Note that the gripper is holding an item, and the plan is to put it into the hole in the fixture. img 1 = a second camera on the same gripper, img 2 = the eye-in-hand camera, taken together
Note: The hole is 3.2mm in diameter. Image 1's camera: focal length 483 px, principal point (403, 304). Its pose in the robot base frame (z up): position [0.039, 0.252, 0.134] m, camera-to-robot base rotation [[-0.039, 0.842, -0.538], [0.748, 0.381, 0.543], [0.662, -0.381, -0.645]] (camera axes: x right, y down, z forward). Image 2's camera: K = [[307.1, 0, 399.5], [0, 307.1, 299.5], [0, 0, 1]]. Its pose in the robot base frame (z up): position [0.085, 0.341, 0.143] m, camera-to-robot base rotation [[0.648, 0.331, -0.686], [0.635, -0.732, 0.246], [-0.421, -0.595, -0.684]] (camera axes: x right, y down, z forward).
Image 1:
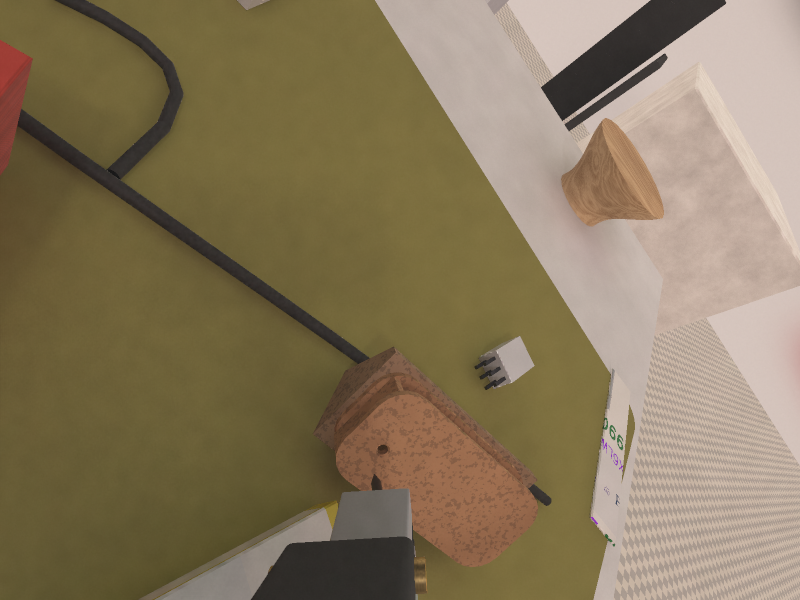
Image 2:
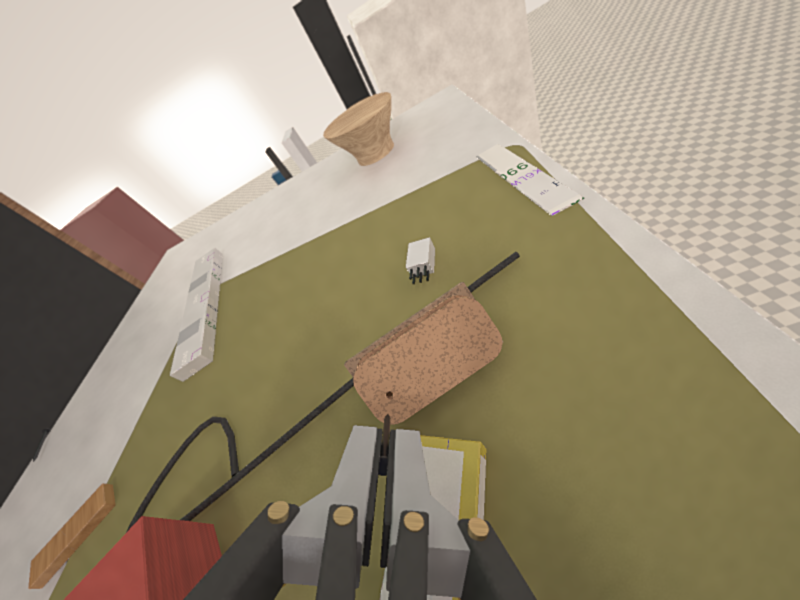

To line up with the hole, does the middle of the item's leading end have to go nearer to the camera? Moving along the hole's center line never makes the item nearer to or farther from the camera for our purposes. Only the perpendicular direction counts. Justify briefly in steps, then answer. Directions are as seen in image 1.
Image 1: tip at (374, 474), hole at (382, 450)
Image 2: tip at (387, 413), hole at (389, 395)
Let g be the gap along the axis, d the offset away from image 1's camera, and s the offset to the right in image 1
s ≈ -3.6 mm
In image 1 it looks 5.5 mm out along the axis: 0.56 g + 0.83 d + 0.02 s = 5.5
In image 2 it looks -0.9 mm across the axis (right is positive): 1.0 d + 0.04 s = -0.9
Solving: g = 11.1 mm, d = -0.8 mm
So: No
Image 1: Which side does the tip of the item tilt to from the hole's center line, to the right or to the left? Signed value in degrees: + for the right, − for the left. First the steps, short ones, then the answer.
Tip at (374, 474)
10 mm back along its center line: (378, 497)
If it were straight, that would be at (378, 499)
The difference has a component of 0.6 px to the right
At about 4.04 px/mm, that's 0.6 / 4.04 = 0.1 mm
Its tail end leans asin(0.1 / 10) = 1° that way, so its tip points to the left
So: -1
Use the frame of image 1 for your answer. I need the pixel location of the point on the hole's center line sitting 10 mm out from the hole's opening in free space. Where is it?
(387, 471)
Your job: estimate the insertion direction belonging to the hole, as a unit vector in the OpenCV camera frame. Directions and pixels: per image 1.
[-0.17, -0.28, 0.94]
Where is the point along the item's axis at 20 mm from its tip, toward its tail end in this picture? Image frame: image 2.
(385, 438)
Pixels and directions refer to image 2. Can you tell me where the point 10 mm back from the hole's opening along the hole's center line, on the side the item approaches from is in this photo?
(389, 404)
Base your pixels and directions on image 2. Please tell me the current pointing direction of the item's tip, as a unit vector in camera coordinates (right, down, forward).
[0.00, -0.07, 1.00]
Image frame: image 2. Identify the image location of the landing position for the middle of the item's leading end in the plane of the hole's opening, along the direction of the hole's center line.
(387, 403)
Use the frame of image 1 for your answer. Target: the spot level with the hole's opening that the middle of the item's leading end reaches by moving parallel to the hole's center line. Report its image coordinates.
(370, 451)
